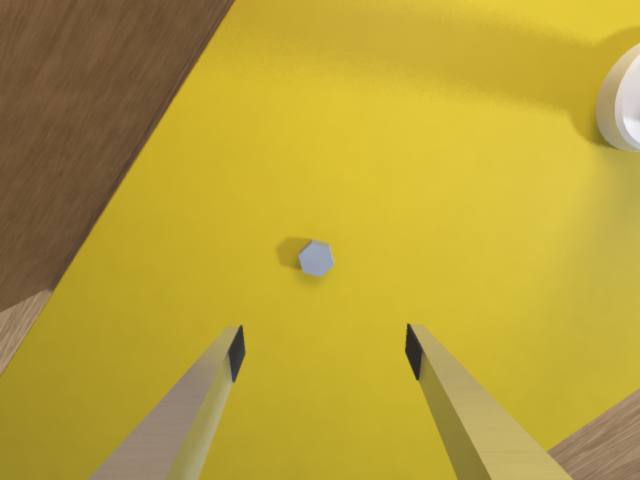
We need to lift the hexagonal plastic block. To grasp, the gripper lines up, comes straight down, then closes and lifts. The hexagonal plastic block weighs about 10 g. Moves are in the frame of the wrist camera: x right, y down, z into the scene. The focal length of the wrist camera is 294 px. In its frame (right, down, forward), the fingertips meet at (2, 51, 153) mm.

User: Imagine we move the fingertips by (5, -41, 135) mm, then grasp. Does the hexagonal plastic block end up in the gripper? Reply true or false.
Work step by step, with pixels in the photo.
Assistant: Open fingertips: (284, 250) and (370, 249)
Their height above the table: 4 mm
Way in: clear.
The fingers overlap it by 10 mm from their tips.
Width at the pads: 31 mm
Once gripped, the pads press on it head-on.
Weight: about 10 g
Center of mass: (316, 257), 7 mm horizontally from the middle of where it's gripped
The pads can hold that.
Answer: true

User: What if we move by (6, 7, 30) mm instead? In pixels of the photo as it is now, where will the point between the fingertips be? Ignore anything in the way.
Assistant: (333, 334)

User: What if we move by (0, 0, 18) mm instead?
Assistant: (324, 328)

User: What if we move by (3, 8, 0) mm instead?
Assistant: (330, 354)

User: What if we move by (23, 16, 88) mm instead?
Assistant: (351, 322)
